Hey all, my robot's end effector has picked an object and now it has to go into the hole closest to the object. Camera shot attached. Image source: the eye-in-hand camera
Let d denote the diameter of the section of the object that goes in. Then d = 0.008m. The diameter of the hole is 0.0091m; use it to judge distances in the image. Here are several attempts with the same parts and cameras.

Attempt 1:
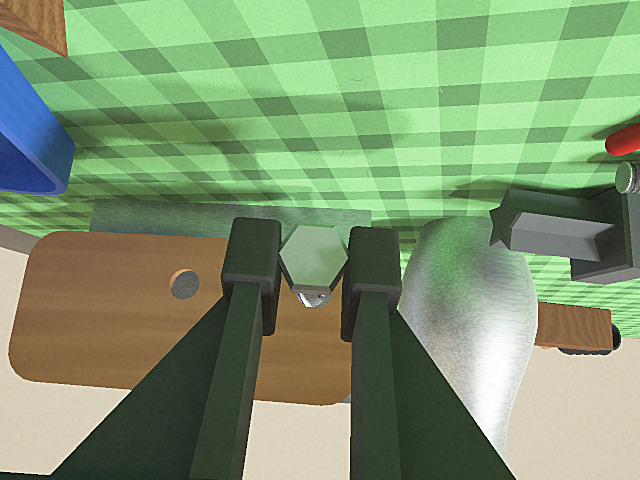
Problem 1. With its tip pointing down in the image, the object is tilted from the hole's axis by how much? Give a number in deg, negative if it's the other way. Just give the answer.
-1
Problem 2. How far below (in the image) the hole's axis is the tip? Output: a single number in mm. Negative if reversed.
1
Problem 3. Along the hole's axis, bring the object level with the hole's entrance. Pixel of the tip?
x=312, y=295

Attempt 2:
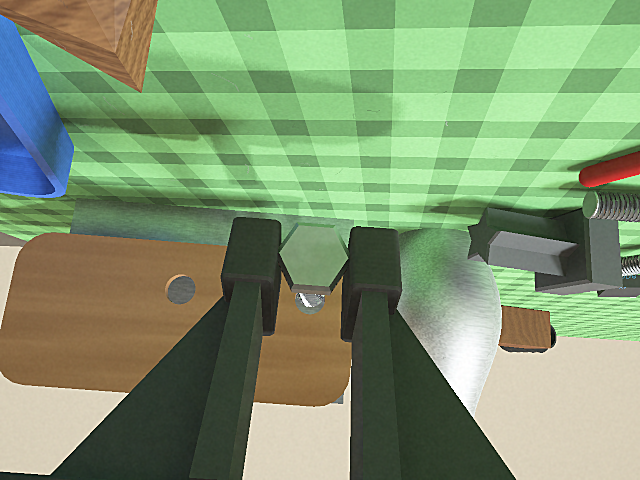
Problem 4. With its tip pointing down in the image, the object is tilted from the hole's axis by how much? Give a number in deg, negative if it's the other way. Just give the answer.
0
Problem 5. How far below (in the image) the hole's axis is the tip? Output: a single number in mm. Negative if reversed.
0
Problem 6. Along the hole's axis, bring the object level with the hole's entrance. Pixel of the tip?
x=310, y=299

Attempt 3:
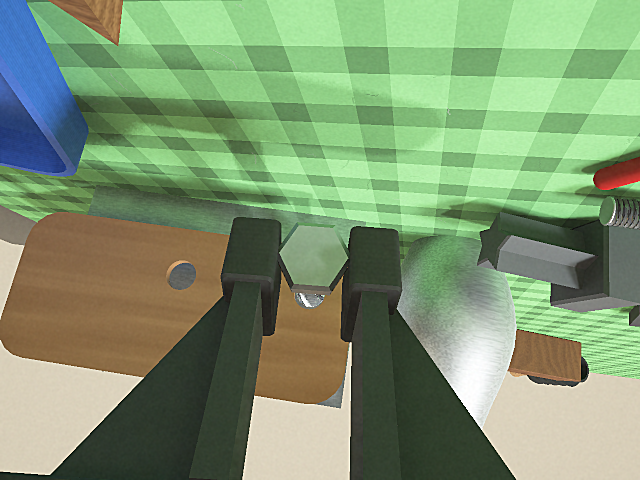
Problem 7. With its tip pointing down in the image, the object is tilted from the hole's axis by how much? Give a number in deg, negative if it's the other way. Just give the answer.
-2
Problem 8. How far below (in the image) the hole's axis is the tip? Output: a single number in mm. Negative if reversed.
2
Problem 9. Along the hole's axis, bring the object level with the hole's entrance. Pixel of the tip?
x=312, y=299

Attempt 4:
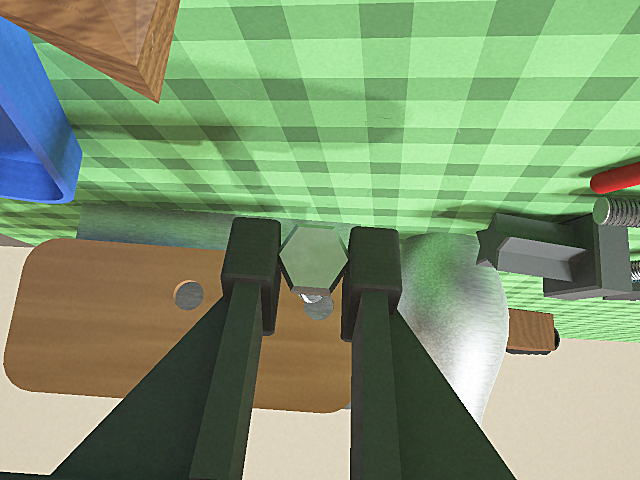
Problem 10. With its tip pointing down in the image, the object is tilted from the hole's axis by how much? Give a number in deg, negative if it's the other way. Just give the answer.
-2
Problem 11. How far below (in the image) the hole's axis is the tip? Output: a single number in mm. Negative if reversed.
-3
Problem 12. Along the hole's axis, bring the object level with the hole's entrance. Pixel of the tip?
x=310, y=295
